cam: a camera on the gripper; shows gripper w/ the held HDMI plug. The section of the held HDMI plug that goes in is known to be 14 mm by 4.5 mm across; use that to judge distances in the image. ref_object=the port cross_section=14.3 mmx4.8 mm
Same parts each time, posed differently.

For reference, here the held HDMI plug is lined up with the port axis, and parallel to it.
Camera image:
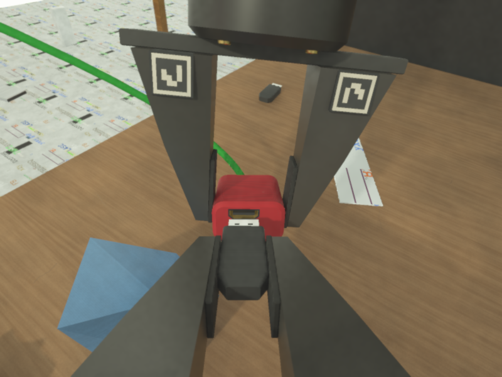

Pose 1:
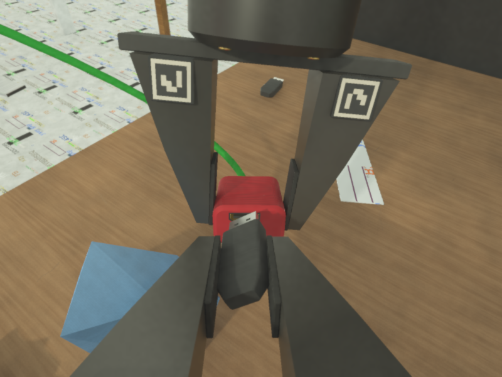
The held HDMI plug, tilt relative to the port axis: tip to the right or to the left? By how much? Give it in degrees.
1° right
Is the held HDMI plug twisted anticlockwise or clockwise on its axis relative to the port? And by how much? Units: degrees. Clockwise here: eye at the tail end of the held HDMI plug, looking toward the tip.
29° anticlockwise

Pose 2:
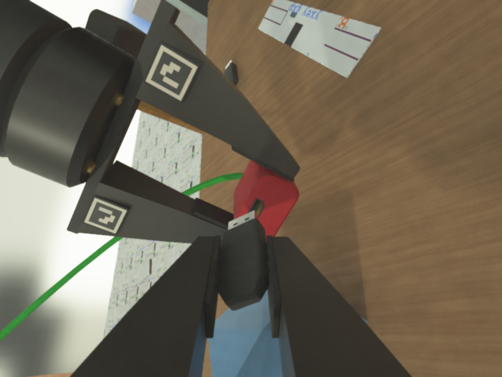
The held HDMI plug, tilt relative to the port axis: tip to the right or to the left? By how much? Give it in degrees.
3° right
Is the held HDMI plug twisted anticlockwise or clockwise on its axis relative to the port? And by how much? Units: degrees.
34° clockwise

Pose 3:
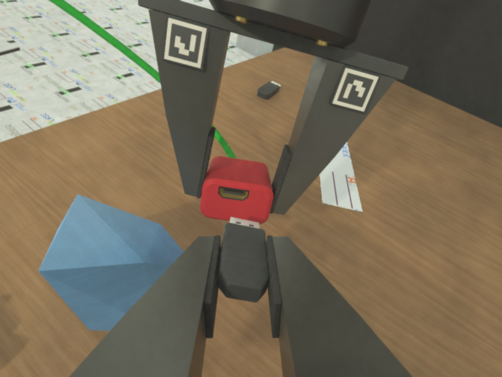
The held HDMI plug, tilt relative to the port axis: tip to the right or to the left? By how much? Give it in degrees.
0°
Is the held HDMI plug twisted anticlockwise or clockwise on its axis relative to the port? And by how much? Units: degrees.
4° clockwise

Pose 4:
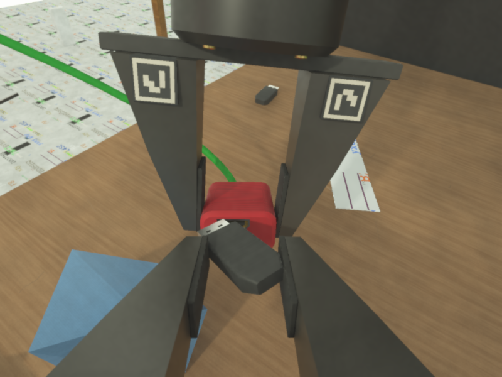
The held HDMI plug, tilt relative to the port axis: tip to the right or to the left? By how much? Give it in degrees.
33° left
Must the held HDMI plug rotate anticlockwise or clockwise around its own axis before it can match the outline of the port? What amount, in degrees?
10° clockwise

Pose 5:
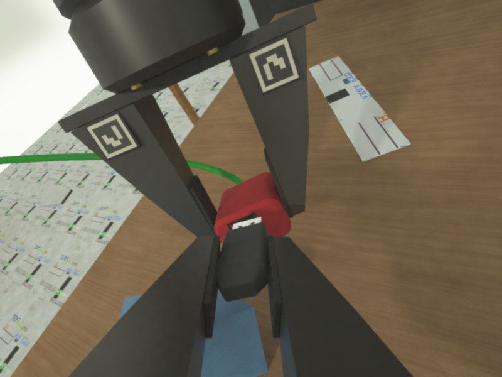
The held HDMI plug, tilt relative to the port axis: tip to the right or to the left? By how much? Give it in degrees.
4° right
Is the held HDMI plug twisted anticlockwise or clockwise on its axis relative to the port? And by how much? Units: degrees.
8° clockwise
